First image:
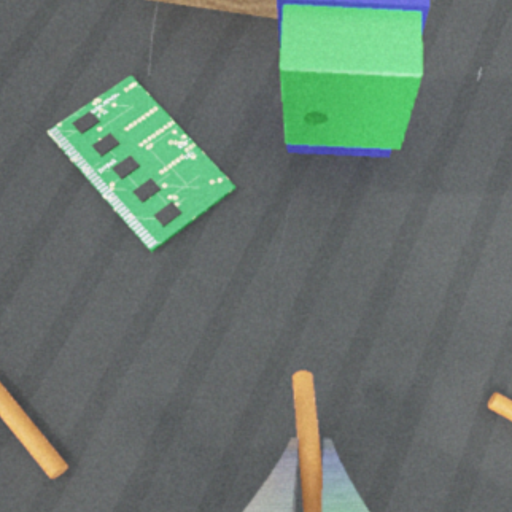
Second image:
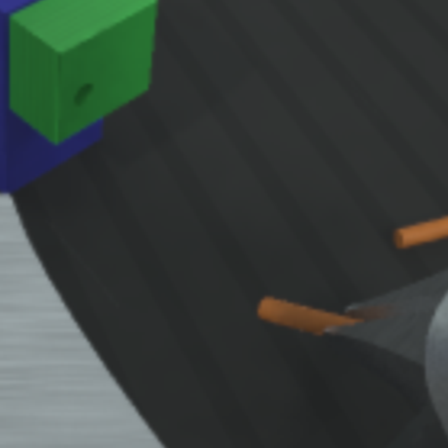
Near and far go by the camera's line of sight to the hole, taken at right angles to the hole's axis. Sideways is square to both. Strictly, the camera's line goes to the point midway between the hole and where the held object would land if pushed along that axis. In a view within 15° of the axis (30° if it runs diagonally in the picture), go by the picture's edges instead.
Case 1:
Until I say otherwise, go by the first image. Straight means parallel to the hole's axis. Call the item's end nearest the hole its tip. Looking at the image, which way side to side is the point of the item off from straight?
Left
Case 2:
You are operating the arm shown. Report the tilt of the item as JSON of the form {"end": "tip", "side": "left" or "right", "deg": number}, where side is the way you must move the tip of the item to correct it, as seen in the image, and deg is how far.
{"end": "tip", "side": "right", "deg": 7}
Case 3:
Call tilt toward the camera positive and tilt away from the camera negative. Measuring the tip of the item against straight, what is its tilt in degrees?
-24°
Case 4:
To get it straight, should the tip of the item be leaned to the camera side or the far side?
Lean it 24° to the camera side.
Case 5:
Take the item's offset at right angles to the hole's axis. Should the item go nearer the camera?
Yes
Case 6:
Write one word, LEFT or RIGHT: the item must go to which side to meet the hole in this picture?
RIGHT
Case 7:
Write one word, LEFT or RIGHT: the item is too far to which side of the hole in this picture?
LEFT
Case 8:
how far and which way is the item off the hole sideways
1 mm left
